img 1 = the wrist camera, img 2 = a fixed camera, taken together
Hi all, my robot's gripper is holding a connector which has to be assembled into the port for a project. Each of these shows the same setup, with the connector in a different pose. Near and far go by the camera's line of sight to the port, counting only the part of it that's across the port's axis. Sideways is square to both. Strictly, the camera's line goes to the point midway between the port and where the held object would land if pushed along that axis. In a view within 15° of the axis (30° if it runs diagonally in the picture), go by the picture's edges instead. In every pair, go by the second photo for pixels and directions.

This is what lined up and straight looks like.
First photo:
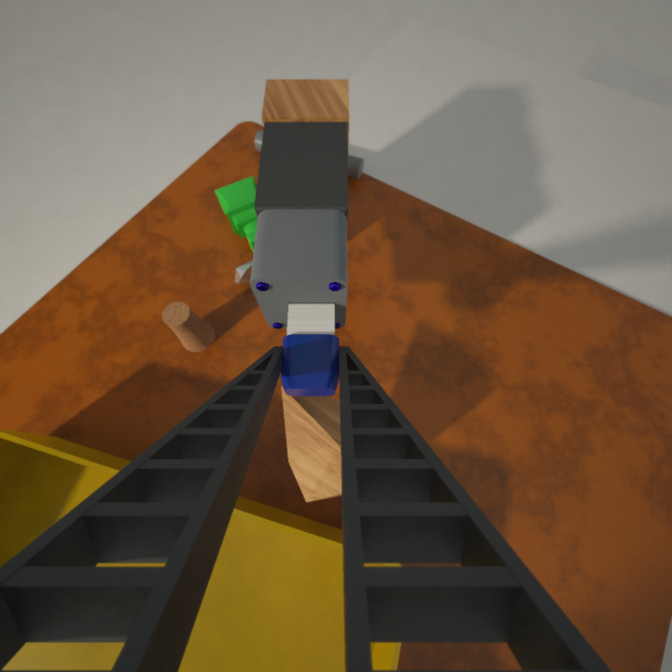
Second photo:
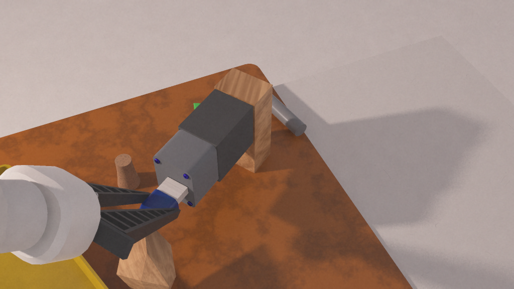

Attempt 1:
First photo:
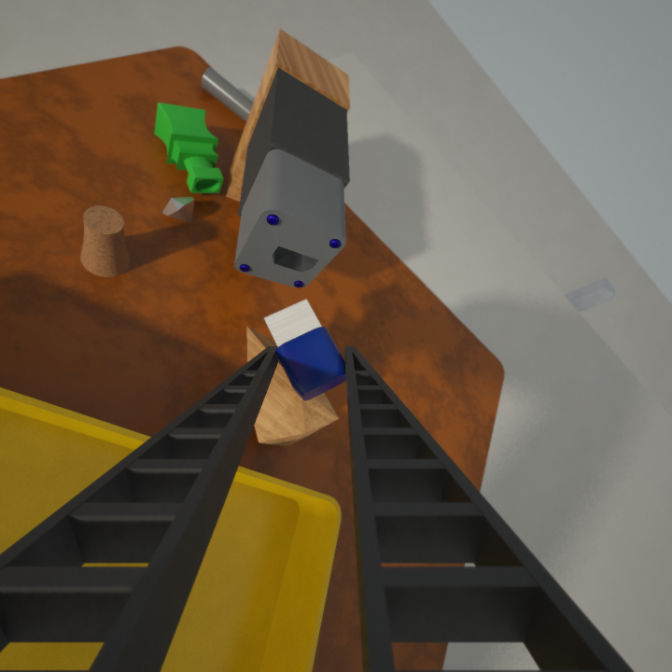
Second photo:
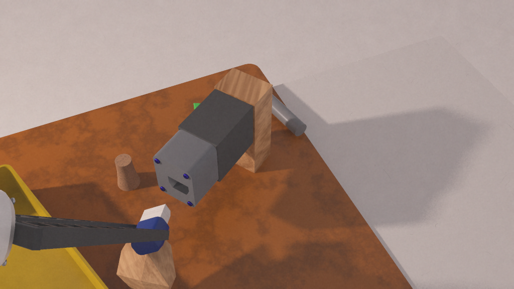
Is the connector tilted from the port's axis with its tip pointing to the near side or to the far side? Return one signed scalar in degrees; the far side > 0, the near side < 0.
23
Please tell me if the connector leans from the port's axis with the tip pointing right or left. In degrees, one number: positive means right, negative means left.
-14
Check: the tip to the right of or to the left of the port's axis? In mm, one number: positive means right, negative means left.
2
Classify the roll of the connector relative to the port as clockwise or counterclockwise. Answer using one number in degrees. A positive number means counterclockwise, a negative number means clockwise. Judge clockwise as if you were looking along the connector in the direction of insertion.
31
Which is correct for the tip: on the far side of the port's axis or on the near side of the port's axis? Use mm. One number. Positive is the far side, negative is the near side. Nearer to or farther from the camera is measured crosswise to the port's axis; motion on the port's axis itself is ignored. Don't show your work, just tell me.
4

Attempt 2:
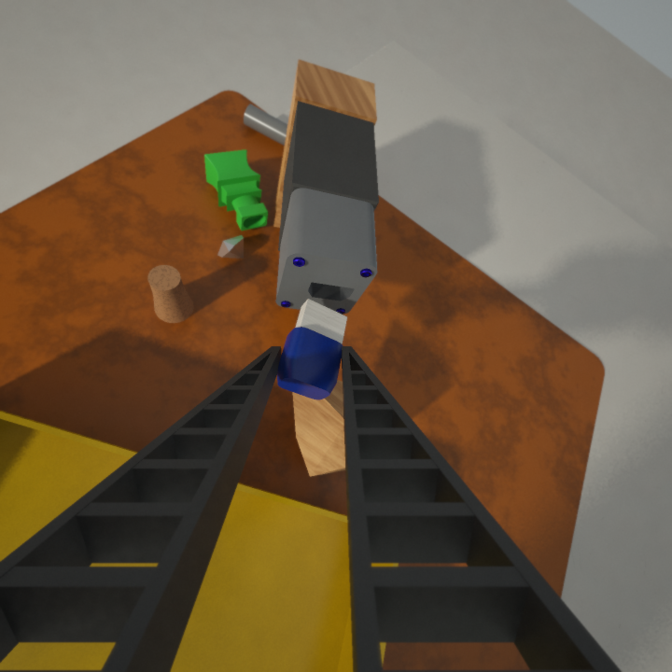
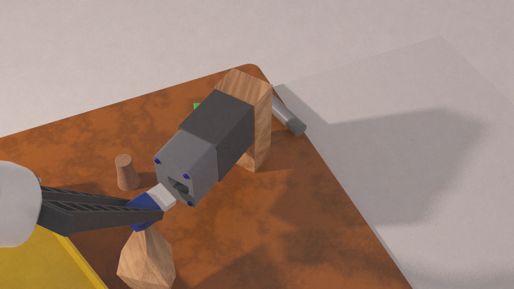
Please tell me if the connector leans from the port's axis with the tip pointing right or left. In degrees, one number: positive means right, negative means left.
13
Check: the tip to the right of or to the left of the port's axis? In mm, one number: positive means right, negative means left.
-2
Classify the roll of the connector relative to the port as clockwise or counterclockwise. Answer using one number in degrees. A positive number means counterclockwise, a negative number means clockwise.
-12
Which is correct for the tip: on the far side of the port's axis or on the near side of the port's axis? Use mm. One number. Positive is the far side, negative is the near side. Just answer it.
3

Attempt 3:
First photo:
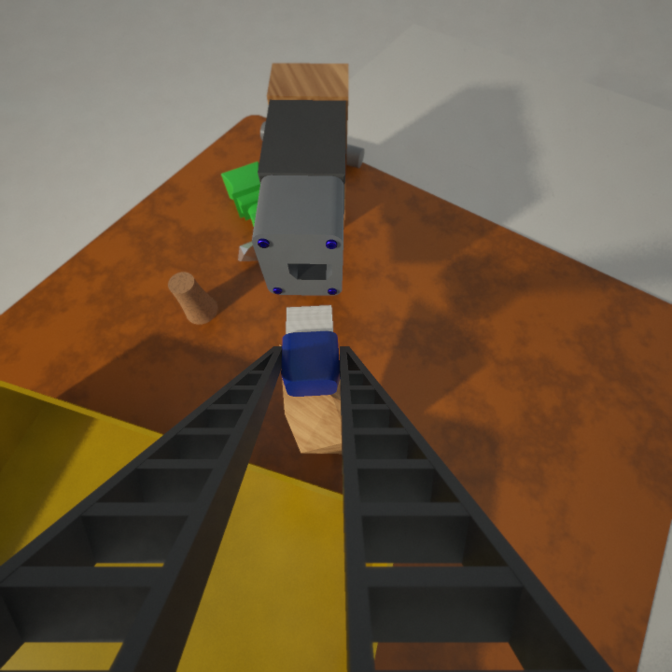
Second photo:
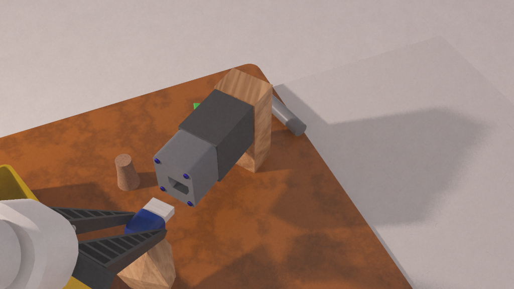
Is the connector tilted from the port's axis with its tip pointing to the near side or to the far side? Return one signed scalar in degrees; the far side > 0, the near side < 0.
11
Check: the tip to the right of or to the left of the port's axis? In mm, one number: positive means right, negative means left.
3
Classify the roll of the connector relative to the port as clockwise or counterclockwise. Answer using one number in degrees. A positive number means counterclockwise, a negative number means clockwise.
0
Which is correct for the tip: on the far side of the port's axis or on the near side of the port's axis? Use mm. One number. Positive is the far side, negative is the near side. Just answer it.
4

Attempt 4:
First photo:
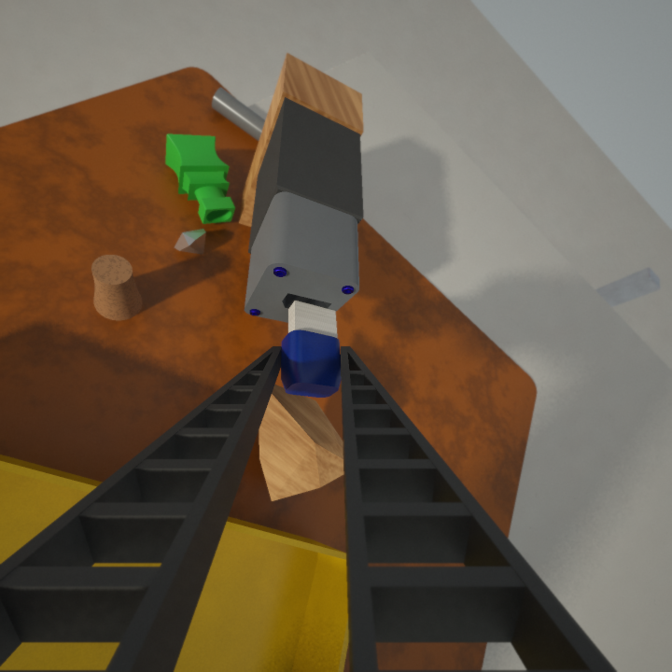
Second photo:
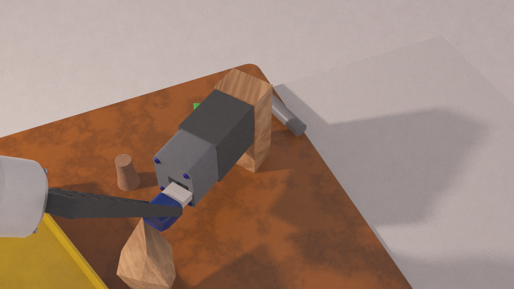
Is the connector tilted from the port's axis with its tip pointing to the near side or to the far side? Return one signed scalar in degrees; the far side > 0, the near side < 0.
7
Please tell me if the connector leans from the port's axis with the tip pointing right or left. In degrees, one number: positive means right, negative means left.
3
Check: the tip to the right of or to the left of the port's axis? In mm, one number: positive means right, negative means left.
6
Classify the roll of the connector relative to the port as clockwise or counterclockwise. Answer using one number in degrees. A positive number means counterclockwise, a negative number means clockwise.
-3
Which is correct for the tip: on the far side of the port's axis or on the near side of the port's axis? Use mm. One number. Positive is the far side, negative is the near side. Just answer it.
2

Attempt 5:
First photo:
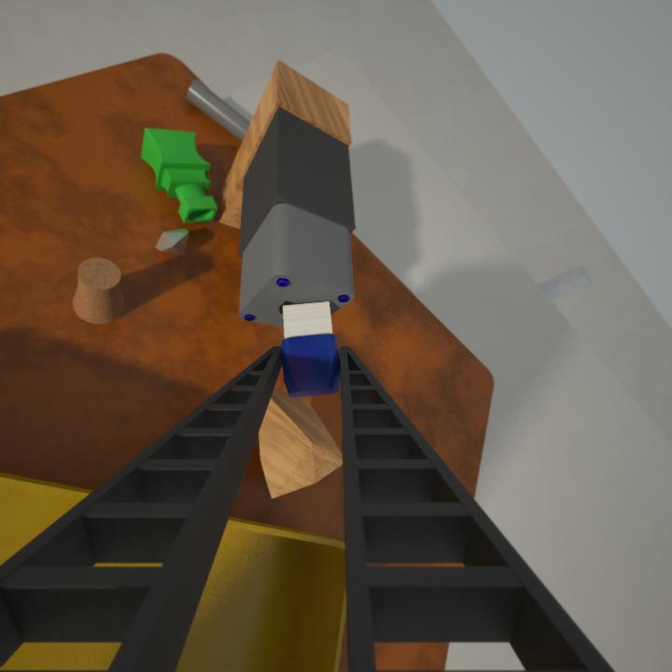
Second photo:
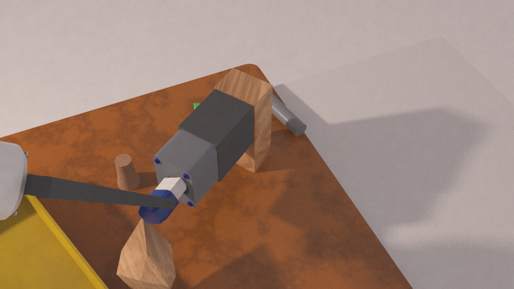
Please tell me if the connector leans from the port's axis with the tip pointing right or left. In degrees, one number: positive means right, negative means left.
-3
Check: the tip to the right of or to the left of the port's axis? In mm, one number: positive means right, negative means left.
-3
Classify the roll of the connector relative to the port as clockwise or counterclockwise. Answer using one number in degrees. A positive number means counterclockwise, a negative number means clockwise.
33
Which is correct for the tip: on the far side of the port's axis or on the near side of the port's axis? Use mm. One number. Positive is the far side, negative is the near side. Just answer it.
-6
